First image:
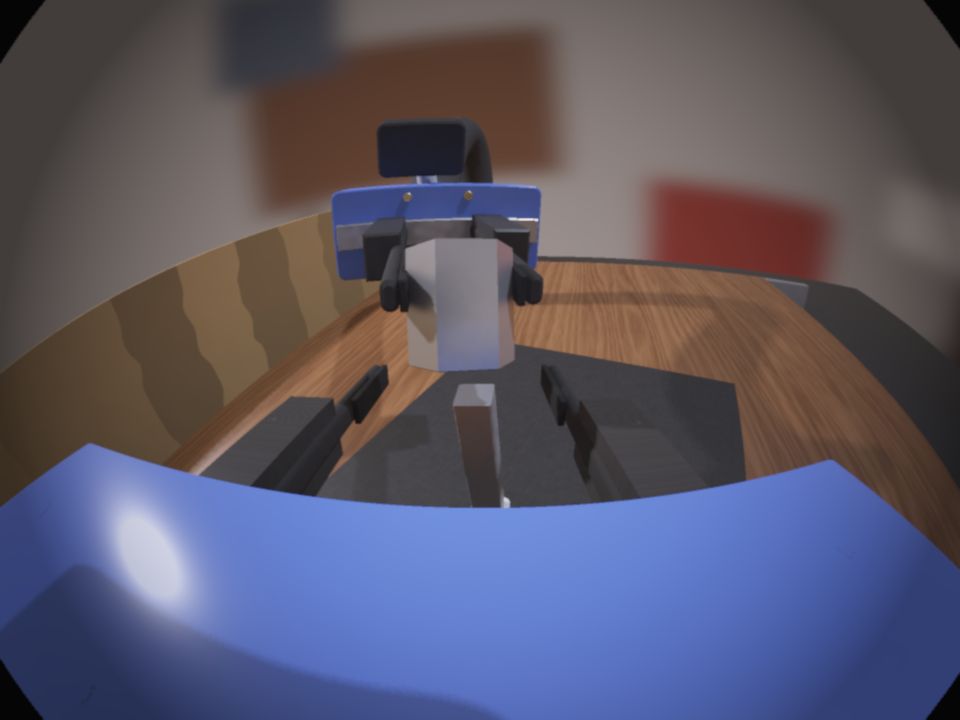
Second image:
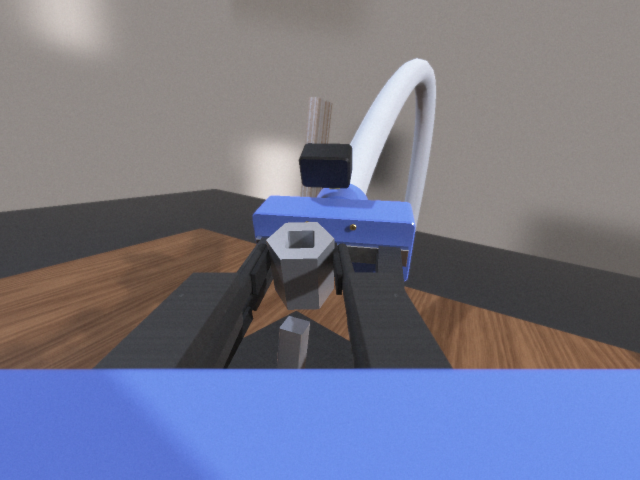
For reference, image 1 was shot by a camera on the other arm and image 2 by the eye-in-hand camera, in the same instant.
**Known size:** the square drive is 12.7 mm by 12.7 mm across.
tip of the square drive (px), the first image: (474, 394)
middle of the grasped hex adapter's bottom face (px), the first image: (462, 363)
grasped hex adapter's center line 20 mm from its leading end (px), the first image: (460, 294)
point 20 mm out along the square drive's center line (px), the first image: (467, 341)
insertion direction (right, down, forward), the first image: [0.09, 0.87, 0.49]
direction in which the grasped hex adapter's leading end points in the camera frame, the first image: [0.02, 0.99, 0.15]
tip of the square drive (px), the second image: (295, 324)
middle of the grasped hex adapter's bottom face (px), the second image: (304, 289)
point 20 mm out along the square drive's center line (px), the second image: (298, 290)
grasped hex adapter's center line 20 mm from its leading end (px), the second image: (302, 261)
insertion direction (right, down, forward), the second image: [-0.11, 0.95, 0.31]
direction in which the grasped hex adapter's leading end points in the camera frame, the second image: [0.03, 0.79, 0.62]
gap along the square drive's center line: 17.0 mm
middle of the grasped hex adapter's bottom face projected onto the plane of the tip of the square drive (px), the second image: (301, 317)
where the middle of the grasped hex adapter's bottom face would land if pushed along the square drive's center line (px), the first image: (469, 409)
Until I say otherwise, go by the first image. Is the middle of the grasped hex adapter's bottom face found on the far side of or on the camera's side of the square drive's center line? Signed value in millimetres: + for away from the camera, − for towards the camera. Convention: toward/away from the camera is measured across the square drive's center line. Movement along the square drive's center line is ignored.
-8.0
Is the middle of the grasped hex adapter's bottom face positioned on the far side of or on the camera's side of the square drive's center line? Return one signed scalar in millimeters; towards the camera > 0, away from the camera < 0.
8.0
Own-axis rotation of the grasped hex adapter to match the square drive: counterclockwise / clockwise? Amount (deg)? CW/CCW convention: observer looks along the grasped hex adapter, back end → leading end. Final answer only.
18.4 degrees clockwise
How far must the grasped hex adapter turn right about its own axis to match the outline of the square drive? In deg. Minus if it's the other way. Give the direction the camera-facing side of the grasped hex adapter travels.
-18.4
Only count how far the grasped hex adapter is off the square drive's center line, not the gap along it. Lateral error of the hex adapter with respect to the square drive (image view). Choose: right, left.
Left
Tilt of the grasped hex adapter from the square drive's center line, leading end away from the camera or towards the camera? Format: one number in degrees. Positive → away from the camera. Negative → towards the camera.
-20.7
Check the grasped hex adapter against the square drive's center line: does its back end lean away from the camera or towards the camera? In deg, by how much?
20.7 degrees away
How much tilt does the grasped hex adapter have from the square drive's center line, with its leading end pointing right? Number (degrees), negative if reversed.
-5.8
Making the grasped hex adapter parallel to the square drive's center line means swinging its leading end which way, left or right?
right
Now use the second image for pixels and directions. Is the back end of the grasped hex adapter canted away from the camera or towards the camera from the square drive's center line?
towards
